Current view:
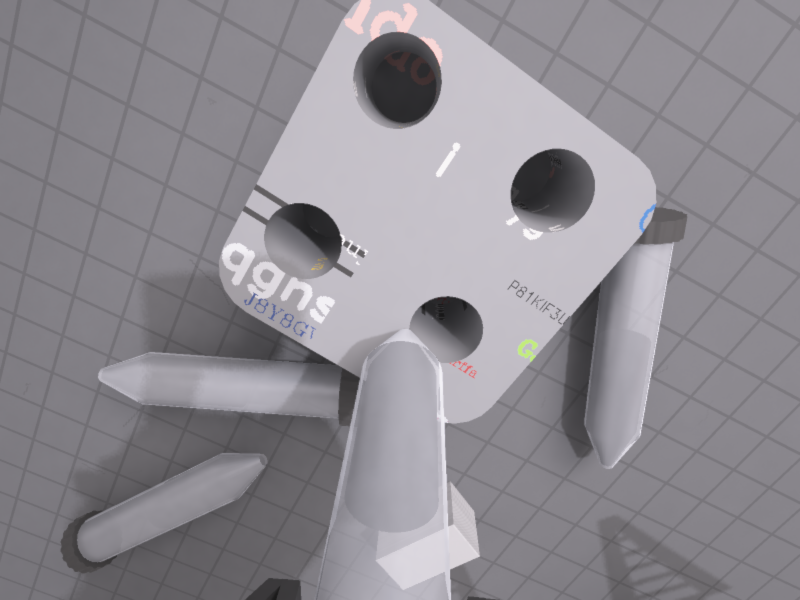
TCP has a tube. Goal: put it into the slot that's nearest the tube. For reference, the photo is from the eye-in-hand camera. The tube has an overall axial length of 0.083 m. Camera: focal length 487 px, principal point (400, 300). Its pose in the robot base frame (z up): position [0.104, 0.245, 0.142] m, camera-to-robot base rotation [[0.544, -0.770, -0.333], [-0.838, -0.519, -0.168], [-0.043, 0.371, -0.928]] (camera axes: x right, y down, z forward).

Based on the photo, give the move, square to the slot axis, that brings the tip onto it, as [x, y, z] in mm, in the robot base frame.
[6.4, -7.1, 0.0]
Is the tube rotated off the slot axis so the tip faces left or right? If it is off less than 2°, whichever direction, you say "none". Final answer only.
none
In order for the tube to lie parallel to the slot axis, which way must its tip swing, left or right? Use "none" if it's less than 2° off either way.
none
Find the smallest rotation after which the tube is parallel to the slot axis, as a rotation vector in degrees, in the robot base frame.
[-3, 5, 0]
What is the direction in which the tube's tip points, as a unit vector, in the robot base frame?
[0.10, 0.05, -0.99]
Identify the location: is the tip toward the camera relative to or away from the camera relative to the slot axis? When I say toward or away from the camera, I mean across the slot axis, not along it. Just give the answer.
away
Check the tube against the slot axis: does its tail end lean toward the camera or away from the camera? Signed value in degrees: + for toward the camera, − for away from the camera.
-6.1
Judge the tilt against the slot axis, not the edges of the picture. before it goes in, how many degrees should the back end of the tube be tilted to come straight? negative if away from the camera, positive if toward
+6.1°
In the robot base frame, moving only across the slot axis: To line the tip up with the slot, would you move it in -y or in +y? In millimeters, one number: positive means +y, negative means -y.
-7.1
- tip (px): (405, 336)
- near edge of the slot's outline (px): (446, 296)
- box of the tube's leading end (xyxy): [396, 328, 414, 343]
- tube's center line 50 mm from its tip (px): (389, 525)
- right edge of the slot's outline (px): (483, 330)
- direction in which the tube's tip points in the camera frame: [0.05, -0.47, 0.88]
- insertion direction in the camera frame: [0.04, -0.37, 0.93]
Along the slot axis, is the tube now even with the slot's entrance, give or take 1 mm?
yes
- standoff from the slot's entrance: 0.4 mm
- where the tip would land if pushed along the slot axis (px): (405, 335)
